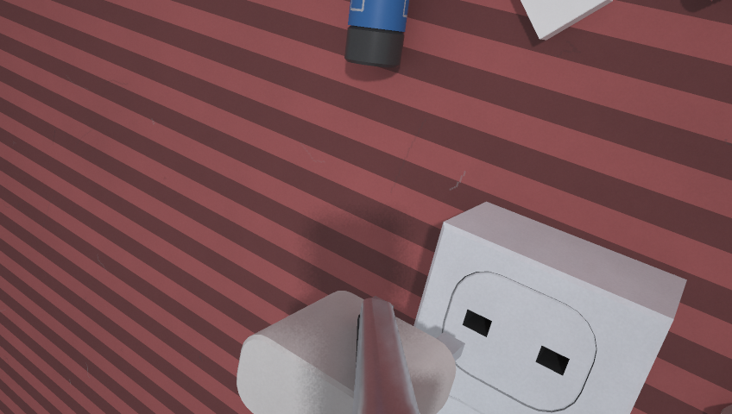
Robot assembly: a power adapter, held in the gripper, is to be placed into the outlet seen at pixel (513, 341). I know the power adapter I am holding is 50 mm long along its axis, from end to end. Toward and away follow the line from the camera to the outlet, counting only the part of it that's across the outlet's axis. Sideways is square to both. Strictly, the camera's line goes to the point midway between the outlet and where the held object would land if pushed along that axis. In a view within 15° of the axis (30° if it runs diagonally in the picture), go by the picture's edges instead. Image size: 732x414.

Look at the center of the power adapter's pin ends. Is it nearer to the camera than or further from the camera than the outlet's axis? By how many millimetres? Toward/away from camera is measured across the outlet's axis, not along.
11 mm further

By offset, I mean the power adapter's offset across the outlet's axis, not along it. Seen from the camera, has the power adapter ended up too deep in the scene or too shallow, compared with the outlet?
Too deep

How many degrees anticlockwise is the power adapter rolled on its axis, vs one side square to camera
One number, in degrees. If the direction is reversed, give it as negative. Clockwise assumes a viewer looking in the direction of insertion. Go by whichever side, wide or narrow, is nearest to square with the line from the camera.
31

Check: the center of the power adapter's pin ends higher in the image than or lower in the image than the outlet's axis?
Higher

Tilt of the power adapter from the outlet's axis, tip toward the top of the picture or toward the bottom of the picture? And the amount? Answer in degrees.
0°

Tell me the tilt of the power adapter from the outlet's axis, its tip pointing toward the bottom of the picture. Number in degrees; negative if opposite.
0
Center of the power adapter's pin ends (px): (417, 324)
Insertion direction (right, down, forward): [0.54, -0.19, 0.82]
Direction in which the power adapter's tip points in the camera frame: [0.54, -0.19, 0.82]
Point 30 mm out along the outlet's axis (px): (470, 388)
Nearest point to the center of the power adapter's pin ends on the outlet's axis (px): (495, 360)
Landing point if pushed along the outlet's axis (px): (439, 308)
